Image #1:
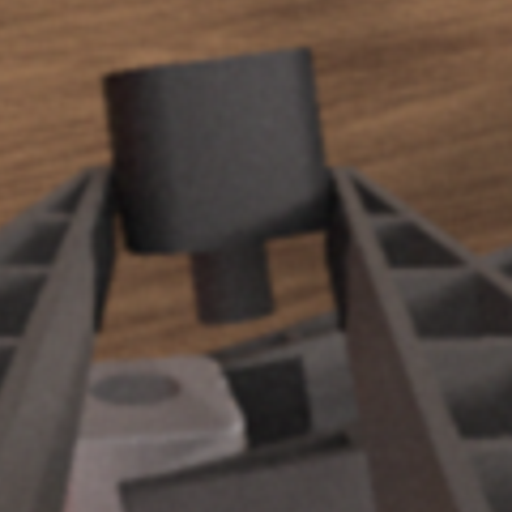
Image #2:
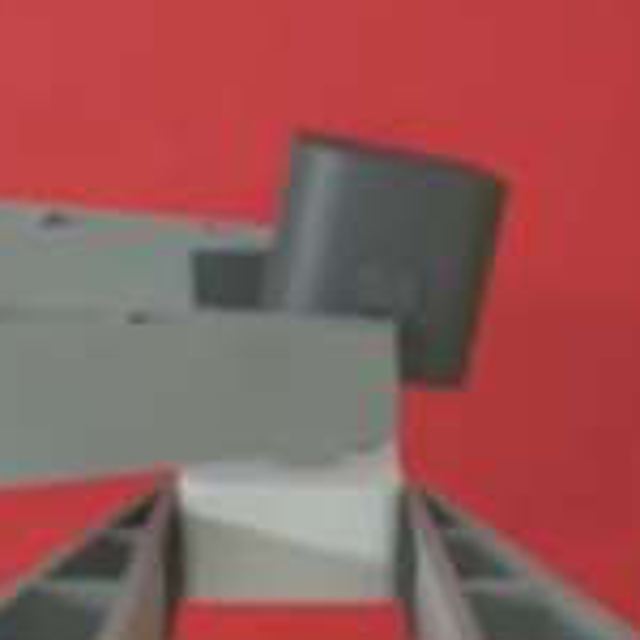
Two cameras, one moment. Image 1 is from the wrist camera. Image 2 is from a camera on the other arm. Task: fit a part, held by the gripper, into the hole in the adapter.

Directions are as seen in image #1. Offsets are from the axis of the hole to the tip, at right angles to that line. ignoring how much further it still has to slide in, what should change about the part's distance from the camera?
make it closer
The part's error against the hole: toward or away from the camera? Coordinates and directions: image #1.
Away
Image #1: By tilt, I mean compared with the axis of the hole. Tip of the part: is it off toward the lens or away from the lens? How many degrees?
Toward the lens, 10.2°
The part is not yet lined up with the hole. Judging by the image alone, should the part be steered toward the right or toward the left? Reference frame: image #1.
Toward the left
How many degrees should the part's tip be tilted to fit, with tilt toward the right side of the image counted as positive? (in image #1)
-5.7°
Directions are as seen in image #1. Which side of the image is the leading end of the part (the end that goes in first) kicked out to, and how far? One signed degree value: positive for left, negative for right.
-5.7°
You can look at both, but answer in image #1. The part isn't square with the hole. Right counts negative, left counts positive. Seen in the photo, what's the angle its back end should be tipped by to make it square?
-5.7°
